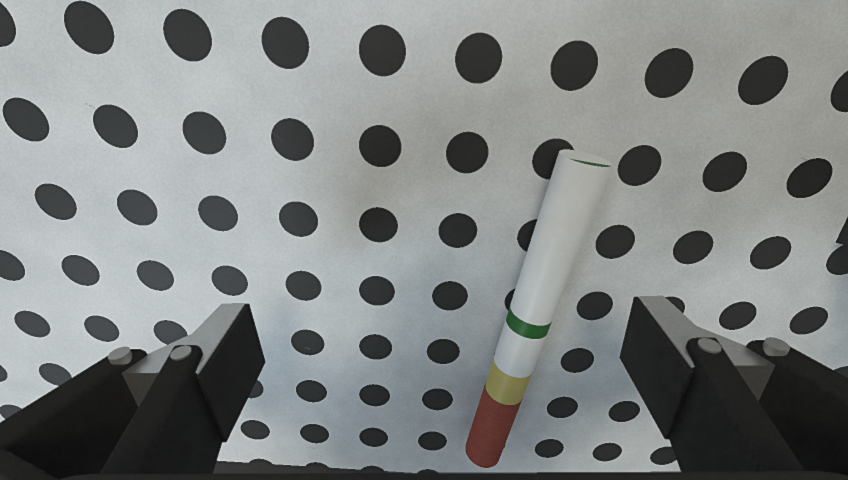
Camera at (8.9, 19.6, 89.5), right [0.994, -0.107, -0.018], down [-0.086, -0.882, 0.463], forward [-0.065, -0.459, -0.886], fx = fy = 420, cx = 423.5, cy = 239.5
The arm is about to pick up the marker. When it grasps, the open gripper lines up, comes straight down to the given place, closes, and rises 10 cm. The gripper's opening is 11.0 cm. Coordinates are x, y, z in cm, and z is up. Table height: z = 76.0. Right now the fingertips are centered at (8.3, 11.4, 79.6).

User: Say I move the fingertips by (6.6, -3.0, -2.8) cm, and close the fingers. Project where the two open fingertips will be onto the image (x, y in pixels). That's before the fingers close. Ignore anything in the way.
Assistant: (473, 332) and (766, 328)

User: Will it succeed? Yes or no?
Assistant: Yes

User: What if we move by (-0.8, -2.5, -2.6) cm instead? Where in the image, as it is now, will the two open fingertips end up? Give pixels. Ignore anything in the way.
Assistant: (281, 339) and (568, 335)

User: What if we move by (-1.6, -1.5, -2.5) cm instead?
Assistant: (252, 322) and (548, 317)

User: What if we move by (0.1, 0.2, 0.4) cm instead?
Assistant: (256, 337) and (636, 331)

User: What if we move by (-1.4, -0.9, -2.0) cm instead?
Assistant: (247, 318) and (557, 313)

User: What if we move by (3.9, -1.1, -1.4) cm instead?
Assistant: (393, 323) and (724, 318)

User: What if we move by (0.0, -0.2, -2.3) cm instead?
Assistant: (283, 296) and (598, 290)
